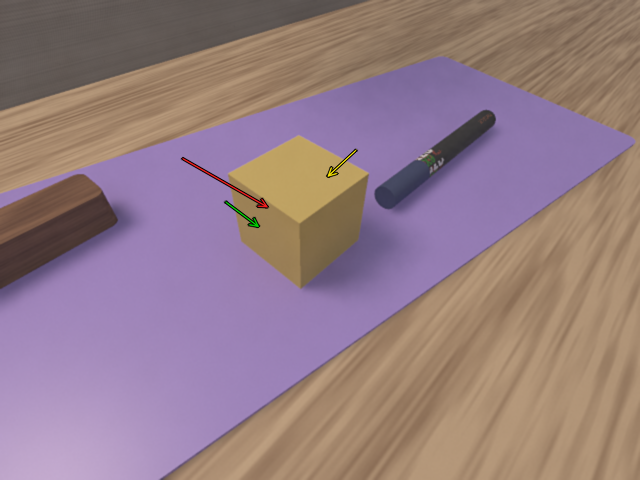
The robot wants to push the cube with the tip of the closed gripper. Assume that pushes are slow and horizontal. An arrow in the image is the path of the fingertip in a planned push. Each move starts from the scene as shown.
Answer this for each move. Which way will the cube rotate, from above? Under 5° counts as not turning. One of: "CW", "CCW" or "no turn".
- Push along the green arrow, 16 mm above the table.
CCW
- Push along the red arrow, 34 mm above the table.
CCW
